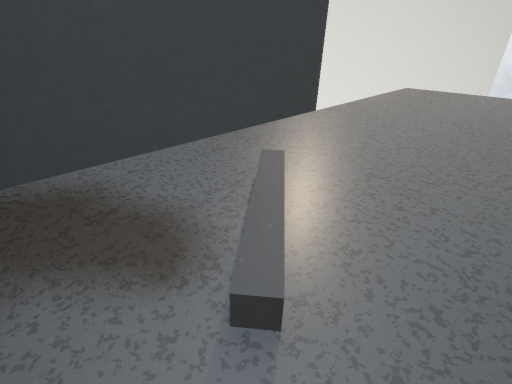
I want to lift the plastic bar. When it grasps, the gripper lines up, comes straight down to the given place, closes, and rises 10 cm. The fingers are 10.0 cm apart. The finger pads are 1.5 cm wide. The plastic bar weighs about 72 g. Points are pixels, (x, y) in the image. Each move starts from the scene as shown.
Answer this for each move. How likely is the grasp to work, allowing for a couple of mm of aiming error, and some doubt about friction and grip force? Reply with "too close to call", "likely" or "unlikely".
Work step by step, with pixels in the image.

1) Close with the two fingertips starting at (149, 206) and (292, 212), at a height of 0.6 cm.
Way in: clear.
The fingers overlap it by 1.3 cm from their tips.
Width at the pads: 2.1 cm
Once gripped, the pads press on it head-on.
Weight: about 72 g
Center of mass: (267, 204), 0.3 cm horizontally from the middle of where it's gripped
The pads can hold that.
Answer: likely

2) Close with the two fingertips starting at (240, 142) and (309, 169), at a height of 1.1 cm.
Way in: clear.
The fingers overlap it by 0.9 cm from their tips.
They only catch its edge, so the first finger pushes it aside.
Answer: unlikely
